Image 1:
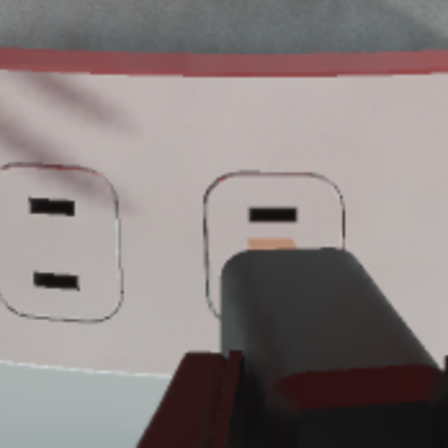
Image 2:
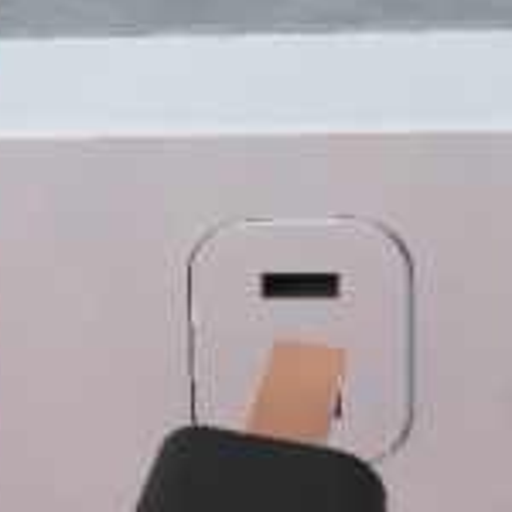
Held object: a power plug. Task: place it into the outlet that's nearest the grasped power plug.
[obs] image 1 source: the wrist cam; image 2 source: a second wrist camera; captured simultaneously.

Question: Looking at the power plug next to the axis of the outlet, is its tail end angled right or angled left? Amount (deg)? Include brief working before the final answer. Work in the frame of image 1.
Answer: Leading end at (268, 282)
50 mm back along its center line: (341, 437)
If it were straight, that would be at (226, 439)
The difference has a component of 110.2 px right
At about 10.05 px/mm, that's 110.2 / 10.05 = 11.0 mm
Its tail end leans asin(11.0 / 50) = 13° that way, so its leading end points left
So: Right, 13°
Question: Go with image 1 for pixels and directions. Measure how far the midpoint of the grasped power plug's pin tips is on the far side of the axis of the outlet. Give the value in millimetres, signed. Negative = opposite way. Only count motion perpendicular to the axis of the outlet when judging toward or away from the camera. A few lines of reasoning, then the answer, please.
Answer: Image 1: leading end at (268, 282), outlet at (274, 253)
Image 2: leading end at (308, 413), outlet at (301, 346)
Let g be the gap along the axis, d the offset away from image 1's camera, and s the offset to the right in image 1
s ≈ 0.2 mm
In image 1 it looks 4.4 mm out along the axis: 0.32 g + 0.95 d = 4.4
In image 2 it looks 5.5 mm out along the axis: 0.55 g - 0.79 d - 0.27 s = 5.5
Solving: g = 11.3 mm, d = 0.8 mm
So: 0.8
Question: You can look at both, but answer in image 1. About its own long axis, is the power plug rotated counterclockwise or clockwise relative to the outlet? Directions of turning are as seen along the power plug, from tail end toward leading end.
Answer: Clockwise
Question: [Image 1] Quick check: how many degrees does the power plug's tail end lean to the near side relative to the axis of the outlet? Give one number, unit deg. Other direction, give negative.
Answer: 3
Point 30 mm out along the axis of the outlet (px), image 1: (255, 323)
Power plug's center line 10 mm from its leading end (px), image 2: (289, 488)
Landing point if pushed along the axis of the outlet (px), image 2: (301, 338)
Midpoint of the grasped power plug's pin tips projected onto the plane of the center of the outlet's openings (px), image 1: (274, 258)
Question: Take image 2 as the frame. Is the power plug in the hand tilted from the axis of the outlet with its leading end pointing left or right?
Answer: Right
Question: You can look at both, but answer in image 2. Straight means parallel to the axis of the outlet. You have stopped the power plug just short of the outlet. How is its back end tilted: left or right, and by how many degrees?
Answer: Left, 13°
